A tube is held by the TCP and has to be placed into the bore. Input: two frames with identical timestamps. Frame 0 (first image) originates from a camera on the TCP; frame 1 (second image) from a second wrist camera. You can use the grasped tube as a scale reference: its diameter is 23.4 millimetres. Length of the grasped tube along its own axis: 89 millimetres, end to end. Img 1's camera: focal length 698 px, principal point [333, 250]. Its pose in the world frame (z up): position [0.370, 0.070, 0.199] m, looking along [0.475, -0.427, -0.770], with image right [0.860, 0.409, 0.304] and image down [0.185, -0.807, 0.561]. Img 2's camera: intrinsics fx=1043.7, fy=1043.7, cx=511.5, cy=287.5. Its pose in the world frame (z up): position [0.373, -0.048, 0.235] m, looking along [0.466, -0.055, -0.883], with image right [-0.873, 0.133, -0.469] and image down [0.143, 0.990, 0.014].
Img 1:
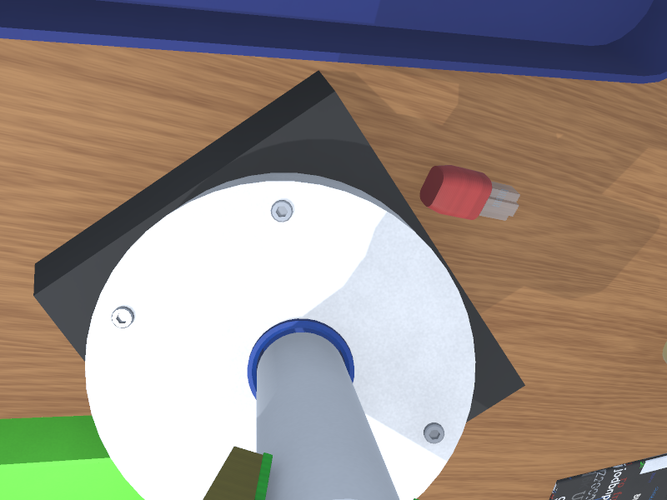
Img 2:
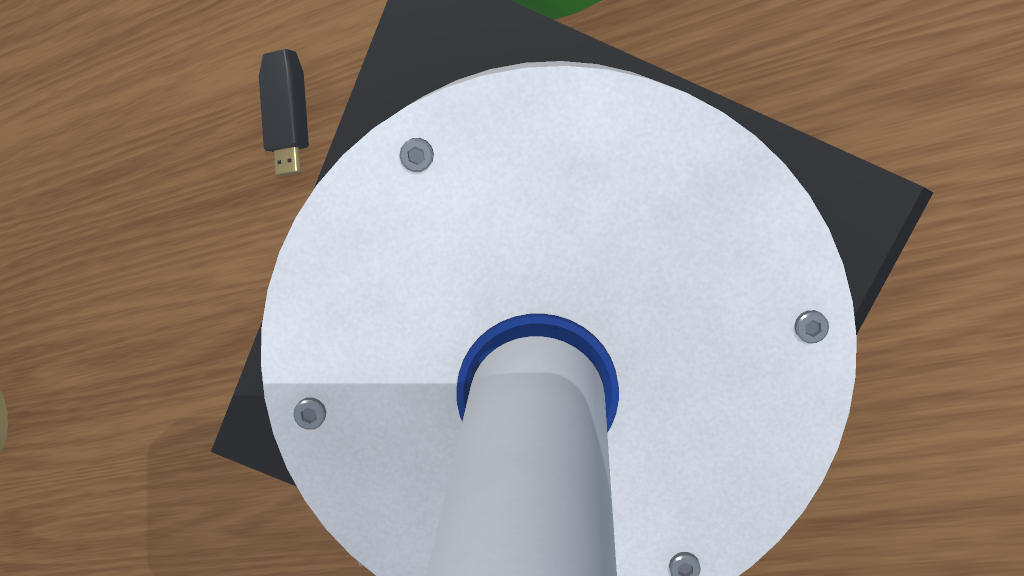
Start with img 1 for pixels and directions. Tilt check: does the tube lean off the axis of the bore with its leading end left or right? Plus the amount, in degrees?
left, 4 degrees
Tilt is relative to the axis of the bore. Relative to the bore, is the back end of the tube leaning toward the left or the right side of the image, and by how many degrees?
Toward the right side, 4 degrees
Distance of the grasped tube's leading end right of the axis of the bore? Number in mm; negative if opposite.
0.1
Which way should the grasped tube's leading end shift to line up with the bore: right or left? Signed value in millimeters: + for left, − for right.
0.1
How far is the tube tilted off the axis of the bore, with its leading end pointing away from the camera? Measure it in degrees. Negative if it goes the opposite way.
2
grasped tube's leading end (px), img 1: [301, 375]
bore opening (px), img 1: [301, 372]
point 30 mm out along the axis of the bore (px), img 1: [299, 419]
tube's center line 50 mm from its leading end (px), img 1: [317, 458]
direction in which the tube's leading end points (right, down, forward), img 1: [-0.11, -0.14, 0.98]
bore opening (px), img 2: [537, 395]
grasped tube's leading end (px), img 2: [537, 399]
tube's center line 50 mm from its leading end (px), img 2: [523, 560]
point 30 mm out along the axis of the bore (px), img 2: [538, 463]
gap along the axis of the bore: 2.3 mm
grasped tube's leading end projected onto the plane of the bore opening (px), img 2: [537, 395]
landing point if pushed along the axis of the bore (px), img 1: [301, 372]
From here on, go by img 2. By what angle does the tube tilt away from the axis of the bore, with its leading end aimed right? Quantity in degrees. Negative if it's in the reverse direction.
2
